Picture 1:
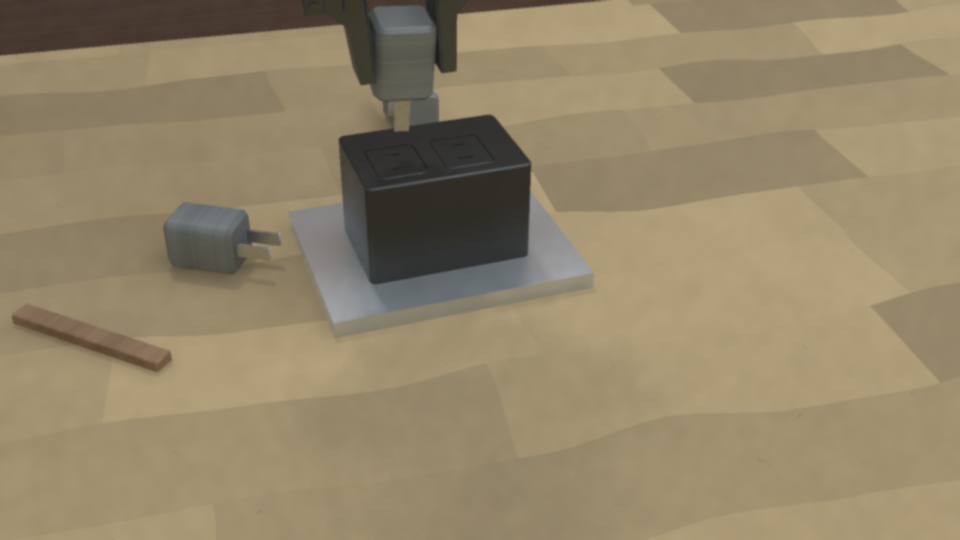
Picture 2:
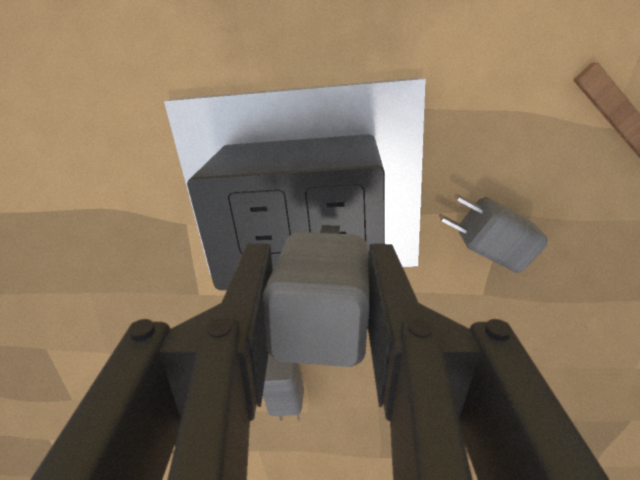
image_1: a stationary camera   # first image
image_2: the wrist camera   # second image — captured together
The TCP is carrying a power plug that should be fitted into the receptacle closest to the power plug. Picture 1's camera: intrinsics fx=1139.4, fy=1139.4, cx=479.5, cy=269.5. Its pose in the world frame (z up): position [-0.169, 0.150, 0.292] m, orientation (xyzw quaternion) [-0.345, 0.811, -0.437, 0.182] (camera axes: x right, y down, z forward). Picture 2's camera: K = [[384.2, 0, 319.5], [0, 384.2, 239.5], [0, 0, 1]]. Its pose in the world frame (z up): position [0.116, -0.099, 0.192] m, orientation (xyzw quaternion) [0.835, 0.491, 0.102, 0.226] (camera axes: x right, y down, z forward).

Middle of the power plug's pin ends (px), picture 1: (398, 123)
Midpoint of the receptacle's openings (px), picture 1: (396, 161)
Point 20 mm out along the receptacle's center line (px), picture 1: (394, 119)
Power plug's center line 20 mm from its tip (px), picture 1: (400, 81)
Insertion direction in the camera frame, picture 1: [-0.01, 0.83, 0.55]
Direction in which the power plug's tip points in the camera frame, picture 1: [-0.08, 0.80, 0.60]
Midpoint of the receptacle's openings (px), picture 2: (336, 219)
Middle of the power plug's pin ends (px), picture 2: (330, 243)
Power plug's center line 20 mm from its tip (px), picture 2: (325, 271)
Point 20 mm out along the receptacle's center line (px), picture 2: (335, 244)
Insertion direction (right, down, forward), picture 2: [0.05, -0.48, 0.88]
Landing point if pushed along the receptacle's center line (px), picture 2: (332, 221)
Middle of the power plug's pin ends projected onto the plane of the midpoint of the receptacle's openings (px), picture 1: (399, 159)
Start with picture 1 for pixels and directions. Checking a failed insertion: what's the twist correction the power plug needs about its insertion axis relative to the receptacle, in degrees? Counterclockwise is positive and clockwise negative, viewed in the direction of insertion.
5°
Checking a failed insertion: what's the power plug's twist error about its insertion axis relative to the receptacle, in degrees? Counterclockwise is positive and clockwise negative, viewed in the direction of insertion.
-5°
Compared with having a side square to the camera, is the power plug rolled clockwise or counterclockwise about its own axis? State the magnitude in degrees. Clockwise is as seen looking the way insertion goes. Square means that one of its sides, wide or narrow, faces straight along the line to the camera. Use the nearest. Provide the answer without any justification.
12° counterclockwise
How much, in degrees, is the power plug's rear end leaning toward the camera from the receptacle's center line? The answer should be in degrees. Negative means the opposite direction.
3
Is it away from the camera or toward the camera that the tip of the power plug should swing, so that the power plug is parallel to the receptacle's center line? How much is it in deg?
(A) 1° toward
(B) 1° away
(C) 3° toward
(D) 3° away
C
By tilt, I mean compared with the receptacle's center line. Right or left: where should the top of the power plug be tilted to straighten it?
left
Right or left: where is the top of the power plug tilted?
right
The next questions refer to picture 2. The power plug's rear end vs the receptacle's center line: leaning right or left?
Left
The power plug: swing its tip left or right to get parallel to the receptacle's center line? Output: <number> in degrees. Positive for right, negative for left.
-3
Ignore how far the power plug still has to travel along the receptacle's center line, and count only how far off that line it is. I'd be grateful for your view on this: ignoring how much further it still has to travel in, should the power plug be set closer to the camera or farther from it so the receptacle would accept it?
closer
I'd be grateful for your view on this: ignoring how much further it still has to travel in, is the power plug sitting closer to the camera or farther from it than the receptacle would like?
farther
